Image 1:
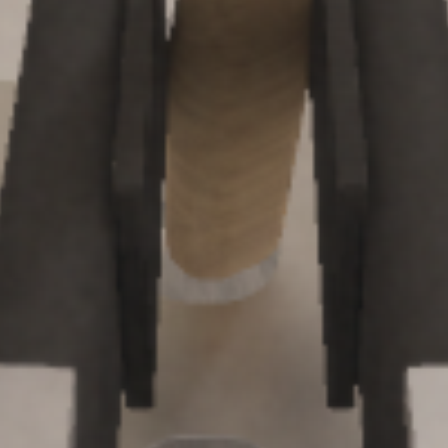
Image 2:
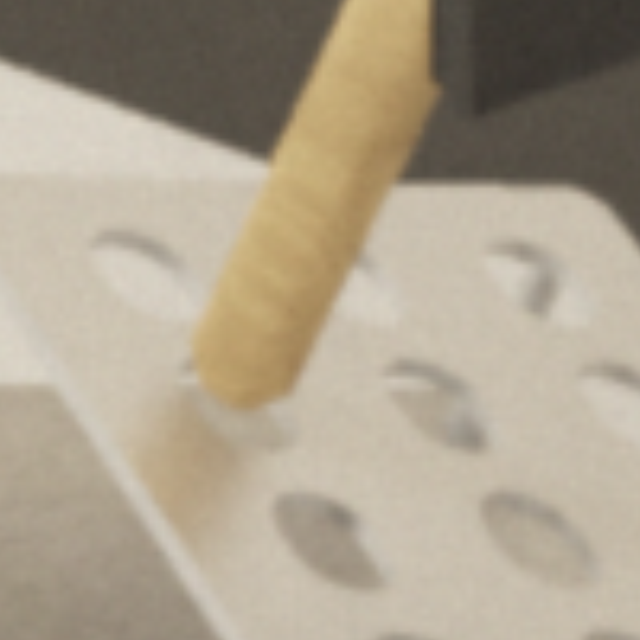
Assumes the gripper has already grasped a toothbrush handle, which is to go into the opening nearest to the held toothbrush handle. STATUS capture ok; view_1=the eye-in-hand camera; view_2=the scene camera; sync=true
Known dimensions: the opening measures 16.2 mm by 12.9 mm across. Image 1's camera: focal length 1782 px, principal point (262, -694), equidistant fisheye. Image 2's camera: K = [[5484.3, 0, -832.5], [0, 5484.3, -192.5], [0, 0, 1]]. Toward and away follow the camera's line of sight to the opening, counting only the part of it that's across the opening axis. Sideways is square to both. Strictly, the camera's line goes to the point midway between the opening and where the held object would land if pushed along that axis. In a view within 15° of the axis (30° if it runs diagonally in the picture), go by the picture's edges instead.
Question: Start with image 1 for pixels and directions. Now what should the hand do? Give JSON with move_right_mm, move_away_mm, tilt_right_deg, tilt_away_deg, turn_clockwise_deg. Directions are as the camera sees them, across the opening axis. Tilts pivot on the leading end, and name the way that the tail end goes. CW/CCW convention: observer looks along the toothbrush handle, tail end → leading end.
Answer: {"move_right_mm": -2.0, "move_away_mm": -0.3, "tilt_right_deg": -2, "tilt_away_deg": 0, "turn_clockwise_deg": 27}
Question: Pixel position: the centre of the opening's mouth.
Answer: (205, 248)
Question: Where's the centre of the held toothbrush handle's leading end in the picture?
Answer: (223, 244)
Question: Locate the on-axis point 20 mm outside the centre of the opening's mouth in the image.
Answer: (202, 190)
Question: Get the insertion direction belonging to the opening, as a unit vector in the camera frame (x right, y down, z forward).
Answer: [-0.01, 0.74, 0.67]
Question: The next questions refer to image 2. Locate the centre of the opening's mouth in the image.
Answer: (239, 404)
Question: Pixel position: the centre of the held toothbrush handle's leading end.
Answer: (229, 391)
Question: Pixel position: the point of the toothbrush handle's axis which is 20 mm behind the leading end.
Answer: (296, 251)
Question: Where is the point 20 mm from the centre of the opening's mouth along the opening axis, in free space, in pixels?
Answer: (308, 268)
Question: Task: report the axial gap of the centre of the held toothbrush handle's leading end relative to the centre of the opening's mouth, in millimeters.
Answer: 0 mm
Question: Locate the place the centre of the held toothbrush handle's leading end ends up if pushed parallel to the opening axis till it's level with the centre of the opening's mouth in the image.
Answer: (228, 392)
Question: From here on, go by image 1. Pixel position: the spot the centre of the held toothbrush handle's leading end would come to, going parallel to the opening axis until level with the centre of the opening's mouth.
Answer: (223, 245)
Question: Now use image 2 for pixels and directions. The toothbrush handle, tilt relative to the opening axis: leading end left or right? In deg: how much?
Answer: Right, 1 deg
